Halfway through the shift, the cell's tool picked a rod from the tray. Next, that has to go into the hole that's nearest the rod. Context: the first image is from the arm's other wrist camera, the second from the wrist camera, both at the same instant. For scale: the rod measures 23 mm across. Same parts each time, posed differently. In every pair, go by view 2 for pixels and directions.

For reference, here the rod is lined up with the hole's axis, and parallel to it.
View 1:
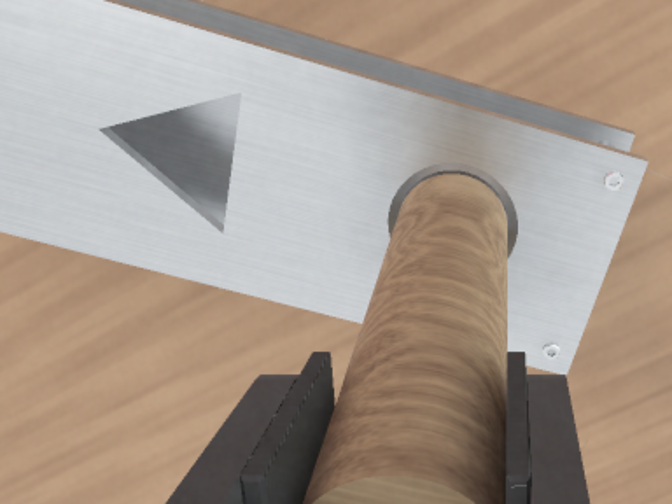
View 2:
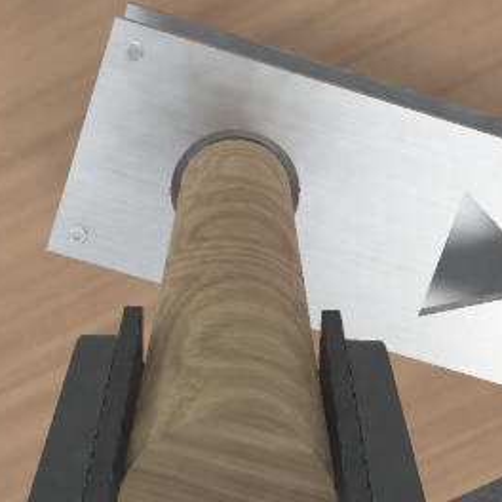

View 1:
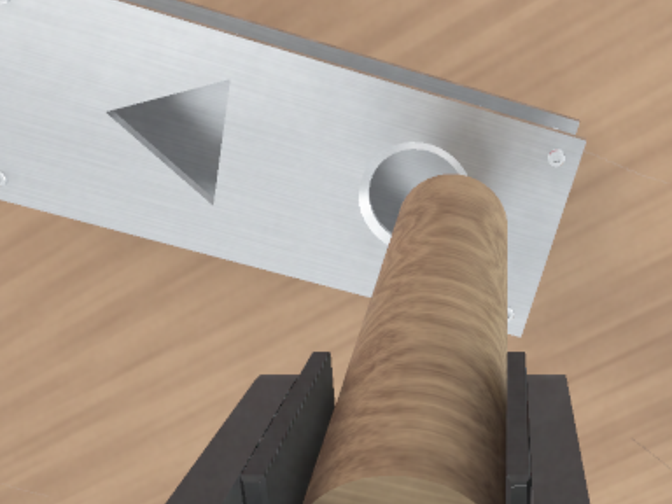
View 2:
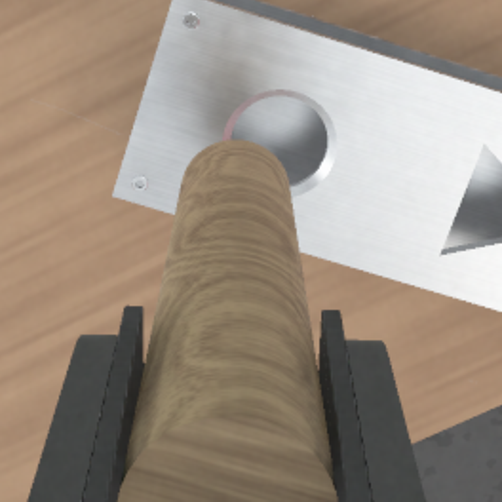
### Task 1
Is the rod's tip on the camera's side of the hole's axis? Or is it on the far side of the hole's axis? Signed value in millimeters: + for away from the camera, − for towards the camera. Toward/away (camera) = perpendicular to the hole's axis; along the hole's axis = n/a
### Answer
1.1
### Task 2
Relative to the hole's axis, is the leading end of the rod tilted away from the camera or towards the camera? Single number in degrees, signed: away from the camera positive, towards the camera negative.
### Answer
2
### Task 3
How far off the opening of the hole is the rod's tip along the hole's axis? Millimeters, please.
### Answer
25.6 mm
